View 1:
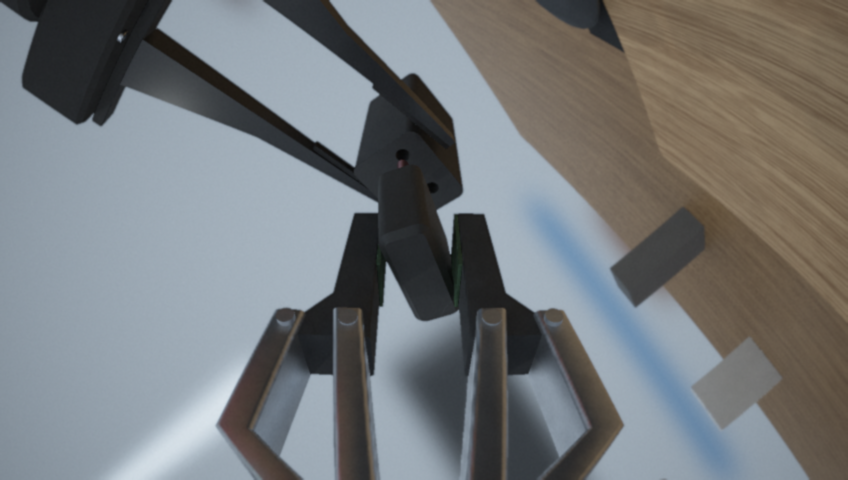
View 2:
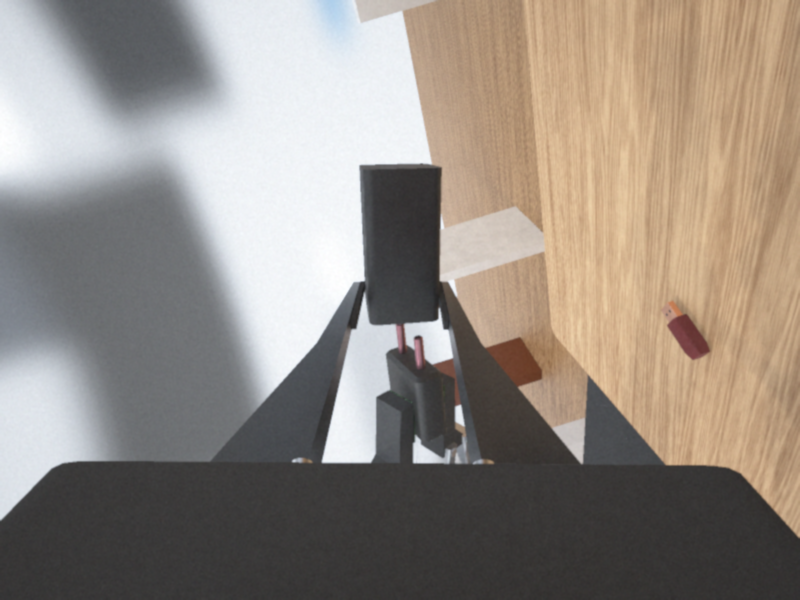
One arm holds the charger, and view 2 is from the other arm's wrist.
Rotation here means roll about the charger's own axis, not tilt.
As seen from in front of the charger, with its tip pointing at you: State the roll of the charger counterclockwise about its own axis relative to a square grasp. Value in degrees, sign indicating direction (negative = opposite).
-19
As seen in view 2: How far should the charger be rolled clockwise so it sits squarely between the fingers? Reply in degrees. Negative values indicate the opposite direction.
-19
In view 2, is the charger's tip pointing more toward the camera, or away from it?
toward
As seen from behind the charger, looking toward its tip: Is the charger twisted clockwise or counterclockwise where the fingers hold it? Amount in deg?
19° counterclockwise
